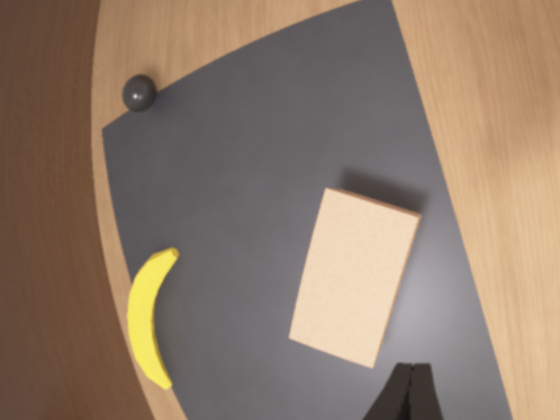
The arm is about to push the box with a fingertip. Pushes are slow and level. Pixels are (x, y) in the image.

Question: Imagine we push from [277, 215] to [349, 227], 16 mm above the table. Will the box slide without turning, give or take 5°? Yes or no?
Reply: No
